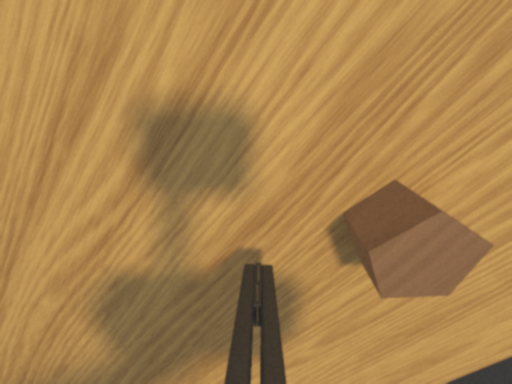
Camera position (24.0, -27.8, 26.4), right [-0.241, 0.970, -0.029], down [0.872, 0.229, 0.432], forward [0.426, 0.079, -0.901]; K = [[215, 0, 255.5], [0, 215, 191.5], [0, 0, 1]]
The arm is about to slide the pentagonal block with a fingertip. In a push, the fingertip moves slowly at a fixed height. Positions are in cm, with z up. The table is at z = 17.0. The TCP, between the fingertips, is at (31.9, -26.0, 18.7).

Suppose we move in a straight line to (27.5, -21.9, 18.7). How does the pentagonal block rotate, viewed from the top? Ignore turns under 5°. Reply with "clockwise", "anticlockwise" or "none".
clockwise

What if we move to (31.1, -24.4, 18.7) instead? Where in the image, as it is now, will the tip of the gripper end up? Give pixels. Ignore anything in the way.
(293, 267)

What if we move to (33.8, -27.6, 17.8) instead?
(221, 280)
